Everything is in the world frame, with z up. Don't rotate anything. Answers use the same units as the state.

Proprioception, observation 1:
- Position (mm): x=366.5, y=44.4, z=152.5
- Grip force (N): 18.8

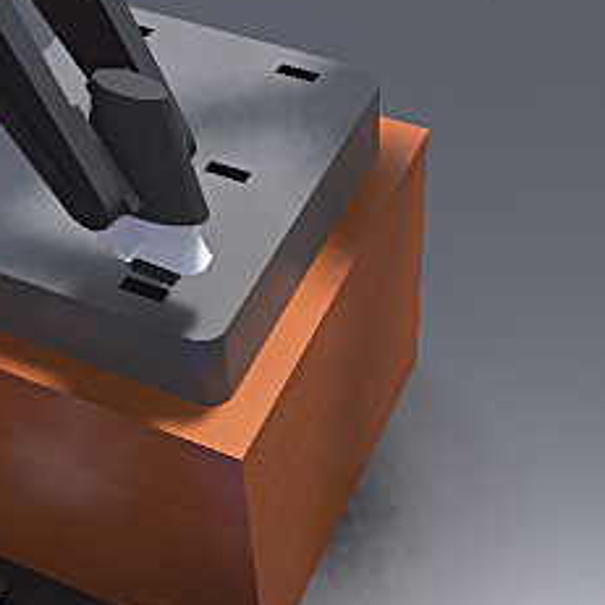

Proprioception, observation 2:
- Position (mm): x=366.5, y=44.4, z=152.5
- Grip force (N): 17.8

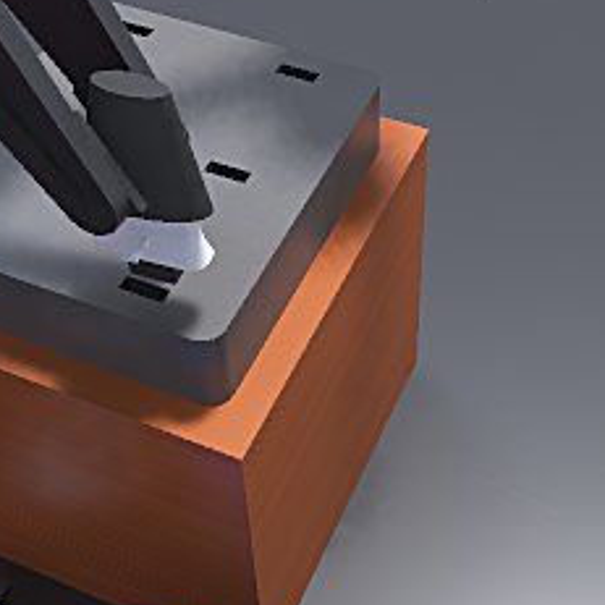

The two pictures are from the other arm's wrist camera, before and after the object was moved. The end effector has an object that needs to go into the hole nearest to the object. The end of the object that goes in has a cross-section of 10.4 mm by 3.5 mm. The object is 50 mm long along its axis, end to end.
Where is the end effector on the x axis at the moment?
366.5
